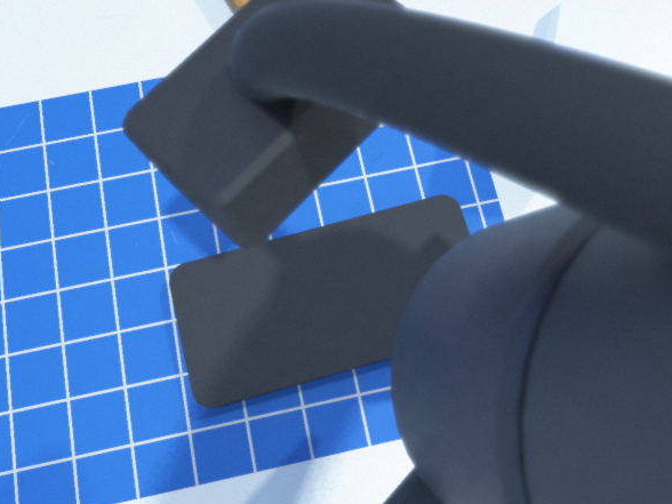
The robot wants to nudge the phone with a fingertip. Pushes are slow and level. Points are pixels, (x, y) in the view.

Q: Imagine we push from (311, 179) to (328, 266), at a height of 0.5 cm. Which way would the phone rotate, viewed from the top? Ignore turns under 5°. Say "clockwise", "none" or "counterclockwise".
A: none
